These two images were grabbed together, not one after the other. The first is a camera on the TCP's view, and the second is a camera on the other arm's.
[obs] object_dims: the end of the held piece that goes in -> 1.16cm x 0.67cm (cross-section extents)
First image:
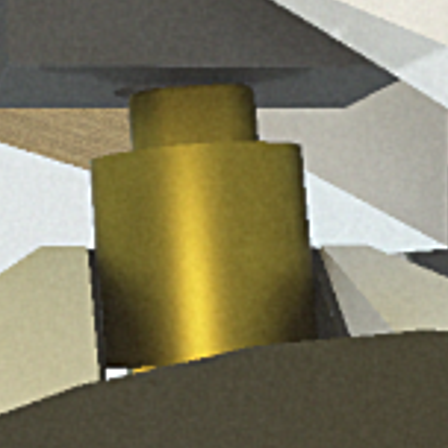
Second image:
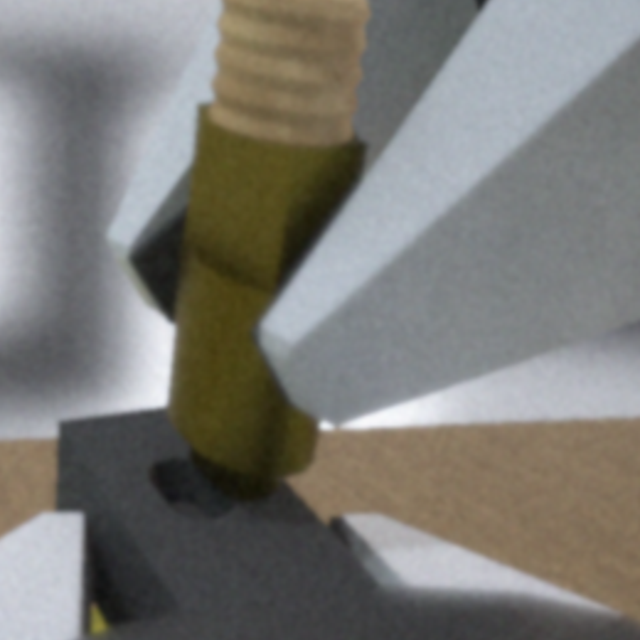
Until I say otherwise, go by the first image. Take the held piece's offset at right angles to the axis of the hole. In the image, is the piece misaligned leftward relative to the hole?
No

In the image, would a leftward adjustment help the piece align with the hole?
Yes

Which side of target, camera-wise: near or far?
Near.

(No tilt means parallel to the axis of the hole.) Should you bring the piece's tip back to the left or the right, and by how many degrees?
The right, 2°

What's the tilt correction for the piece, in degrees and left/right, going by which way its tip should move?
2° right
